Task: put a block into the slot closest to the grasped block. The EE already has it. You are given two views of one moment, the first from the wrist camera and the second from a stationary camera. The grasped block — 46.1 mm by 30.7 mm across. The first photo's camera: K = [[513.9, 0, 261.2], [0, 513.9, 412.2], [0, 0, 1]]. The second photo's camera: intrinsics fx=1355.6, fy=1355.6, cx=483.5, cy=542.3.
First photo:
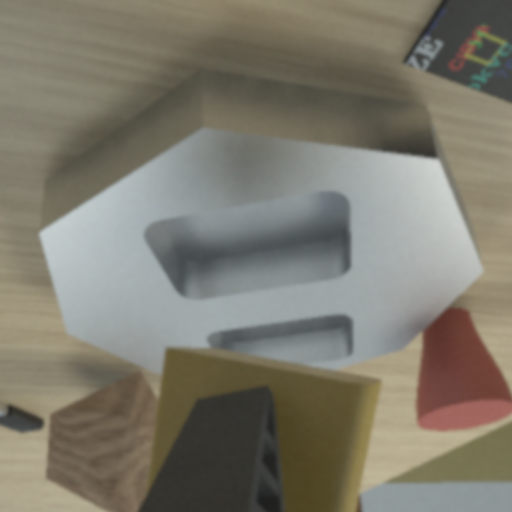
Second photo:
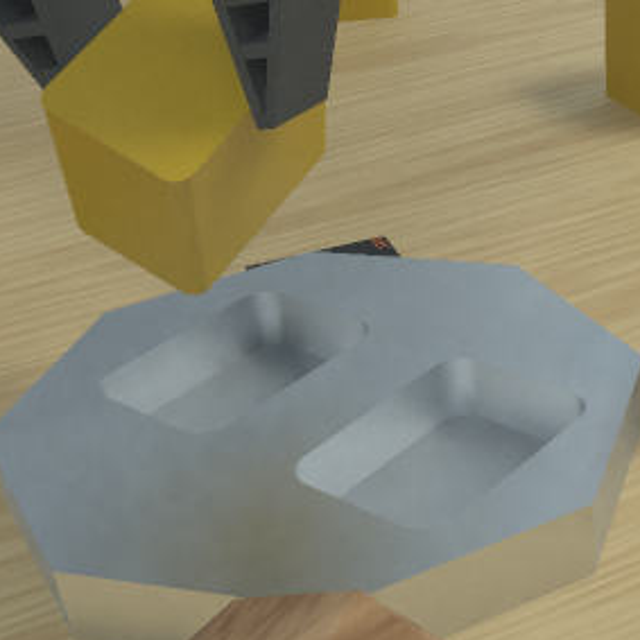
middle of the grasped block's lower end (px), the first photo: (278, 363)
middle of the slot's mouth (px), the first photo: (253, 253)
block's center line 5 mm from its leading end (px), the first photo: (275, 384)
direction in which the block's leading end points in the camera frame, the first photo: [0.16, -0.97, -0.16]
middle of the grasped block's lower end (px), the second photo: (204, 182)
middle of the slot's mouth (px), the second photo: (236, 356)
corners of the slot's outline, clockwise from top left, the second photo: (85, 387), (262, 286), (380, 327), (205, 439)
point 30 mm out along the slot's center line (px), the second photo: (209, 225)
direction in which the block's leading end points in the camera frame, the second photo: [-0.11, 0.37, 0.92]
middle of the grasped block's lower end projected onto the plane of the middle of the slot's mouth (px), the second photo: (235, 339)
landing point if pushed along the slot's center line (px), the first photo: (268, 237)

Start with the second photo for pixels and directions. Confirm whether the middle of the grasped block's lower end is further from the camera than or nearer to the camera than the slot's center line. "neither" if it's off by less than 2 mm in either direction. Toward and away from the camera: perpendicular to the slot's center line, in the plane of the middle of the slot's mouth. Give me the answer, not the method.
further

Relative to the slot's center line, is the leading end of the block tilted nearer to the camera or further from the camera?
further

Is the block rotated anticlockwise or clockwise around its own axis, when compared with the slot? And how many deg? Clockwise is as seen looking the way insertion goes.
7° anticlockwise

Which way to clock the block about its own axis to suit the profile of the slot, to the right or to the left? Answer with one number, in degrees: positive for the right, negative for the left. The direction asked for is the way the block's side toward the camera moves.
-7

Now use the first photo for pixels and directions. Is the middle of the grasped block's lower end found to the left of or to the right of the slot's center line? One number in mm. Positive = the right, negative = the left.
+4.2
